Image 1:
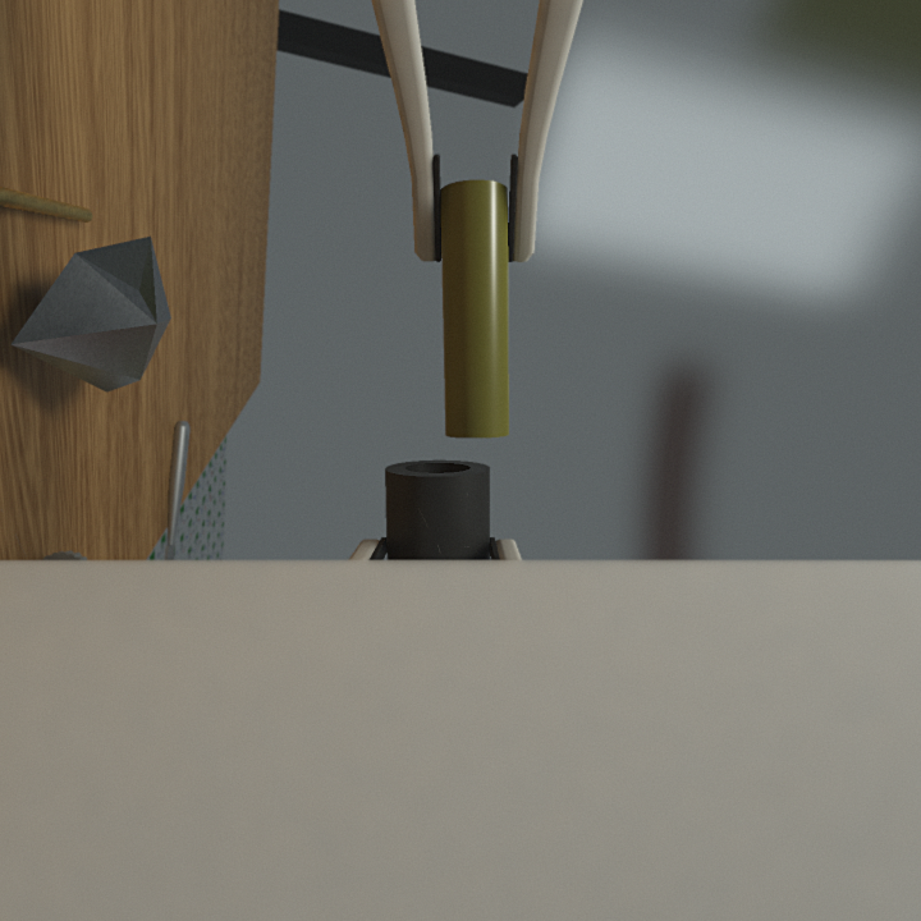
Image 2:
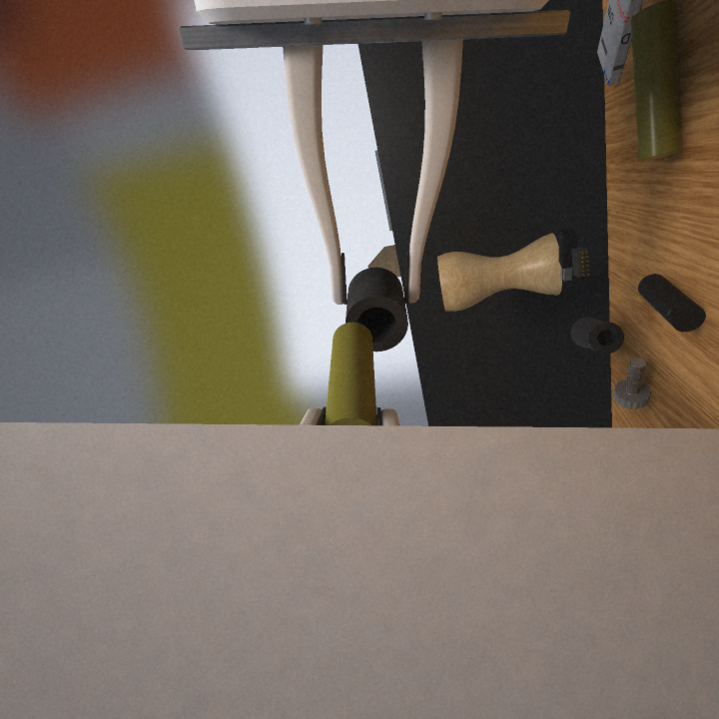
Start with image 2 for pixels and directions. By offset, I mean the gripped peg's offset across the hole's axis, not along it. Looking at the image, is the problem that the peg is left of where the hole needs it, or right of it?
It's left of it.
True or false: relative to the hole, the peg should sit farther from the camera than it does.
False
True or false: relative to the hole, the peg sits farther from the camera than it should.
True
